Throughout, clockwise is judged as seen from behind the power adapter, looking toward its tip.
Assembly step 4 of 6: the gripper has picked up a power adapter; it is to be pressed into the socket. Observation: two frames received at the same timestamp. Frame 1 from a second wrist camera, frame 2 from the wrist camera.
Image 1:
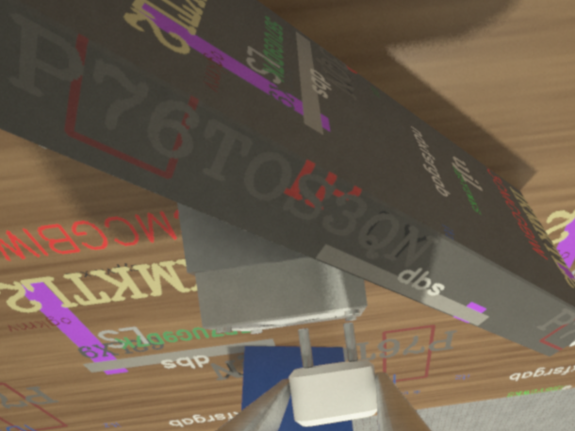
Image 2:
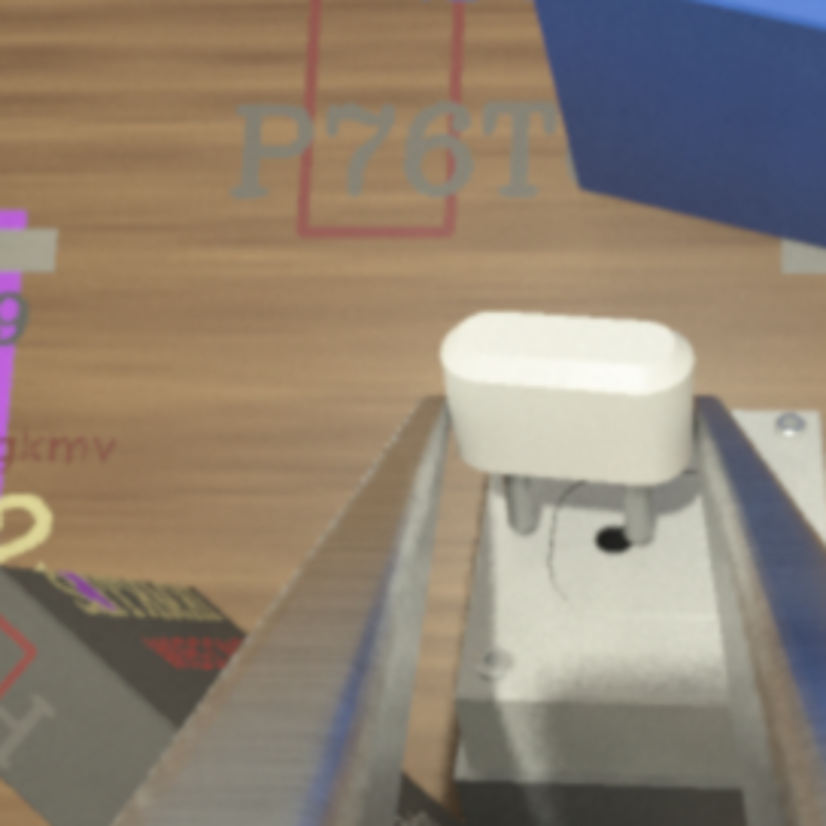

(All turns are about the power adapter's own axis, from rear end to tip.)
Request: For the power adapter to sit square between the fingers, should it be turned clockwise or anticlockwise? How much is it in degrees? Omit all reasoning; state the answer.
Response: Anticlockwise, 10 degrees
